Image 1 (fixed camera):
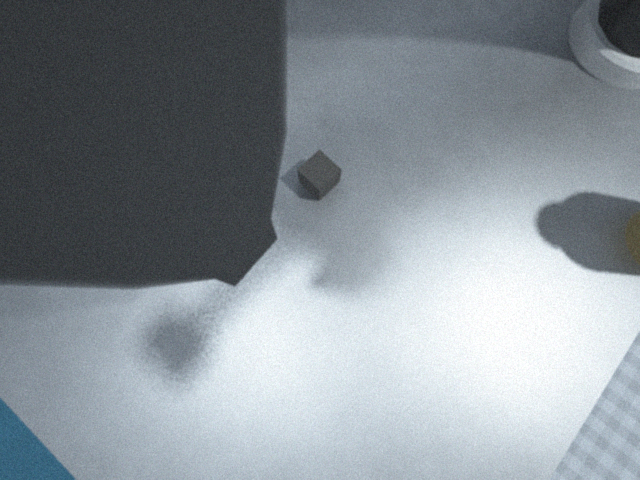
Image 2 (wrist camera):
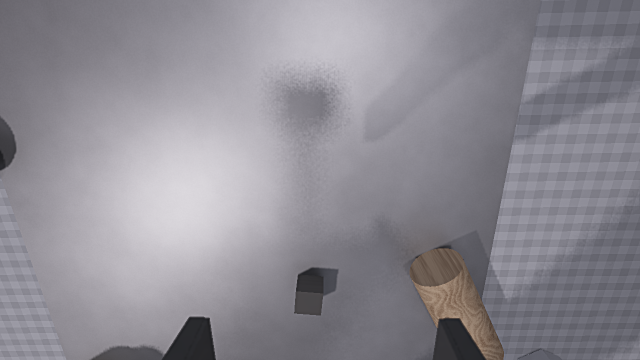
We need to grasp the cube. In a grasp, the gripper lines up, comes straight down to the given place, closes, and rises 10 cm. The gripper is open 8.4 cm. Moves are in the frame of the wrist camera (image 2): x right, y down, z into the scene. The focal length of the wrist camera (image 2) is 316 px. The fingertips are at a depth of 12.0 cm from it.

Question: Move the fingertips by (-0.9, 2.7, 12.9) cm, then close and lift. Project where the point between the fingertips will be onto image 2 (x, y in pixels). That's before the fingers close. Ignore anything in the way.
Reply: (310, 291)

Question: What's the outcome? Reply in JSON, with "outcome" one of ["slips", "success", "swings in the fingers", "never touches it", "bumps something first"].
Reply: {"outcome": "success"}

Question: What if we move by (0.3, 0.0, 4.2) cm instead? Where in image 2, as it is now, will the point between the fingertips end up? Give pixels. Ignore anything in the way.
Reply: (328, 298)

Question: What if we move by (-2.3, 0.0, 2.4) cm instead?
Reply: (272, 312)

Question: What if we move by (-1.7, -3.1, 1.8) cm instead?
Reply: (283, 247)

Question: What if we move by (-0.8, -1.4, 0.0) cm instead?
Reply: (302, 302)
